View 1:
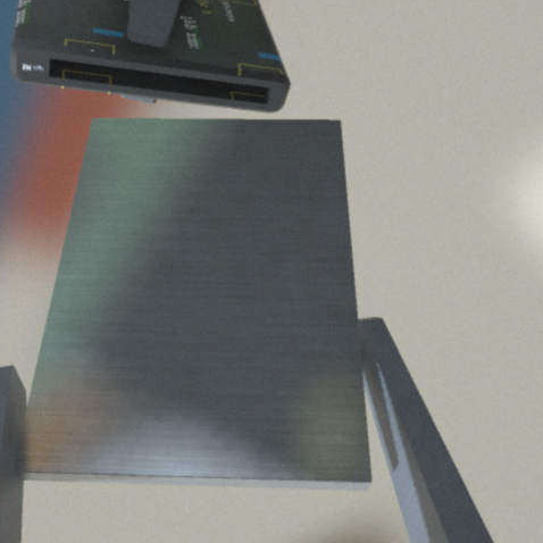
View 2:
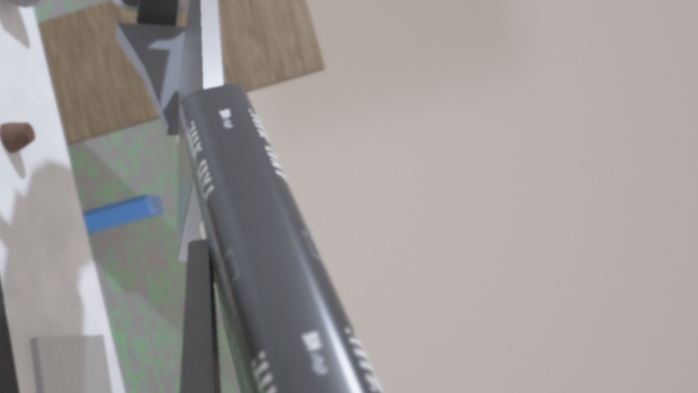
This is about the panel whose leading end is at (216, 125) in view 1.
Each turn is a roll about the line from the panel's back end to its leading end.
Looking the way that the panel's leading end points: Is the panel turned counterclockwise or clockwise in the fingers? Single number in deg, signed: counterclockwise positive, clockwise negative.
1
